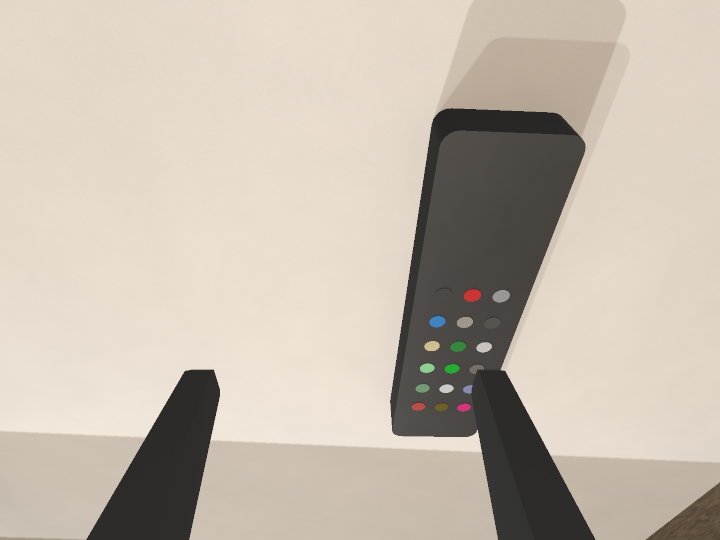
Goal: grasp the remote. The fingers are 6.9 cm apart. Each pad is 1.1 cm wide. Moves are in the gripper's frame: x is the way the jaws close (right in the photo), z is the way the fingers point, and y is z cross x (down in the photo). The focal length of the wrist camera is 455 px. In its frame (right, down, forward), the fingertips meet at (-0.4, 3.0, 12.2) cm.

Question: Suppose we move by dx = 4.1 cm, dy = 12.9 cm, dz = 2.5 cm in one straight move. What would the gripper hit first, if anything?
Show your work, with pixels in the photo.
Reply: Path of the gripper's tip: (346, 379) to (432, 498)
Height above the table: 8.1 cm to 5.6 cm
Nothing is in the way.
Answer: Nothing

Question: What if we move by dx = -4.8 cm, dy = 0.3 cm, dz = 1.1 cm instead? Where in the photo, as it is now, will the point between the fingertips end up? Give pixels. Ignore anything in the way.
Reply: (181, 355)

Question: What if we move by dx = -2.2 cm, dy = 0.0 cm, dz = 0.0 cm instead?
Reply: (264, 379)
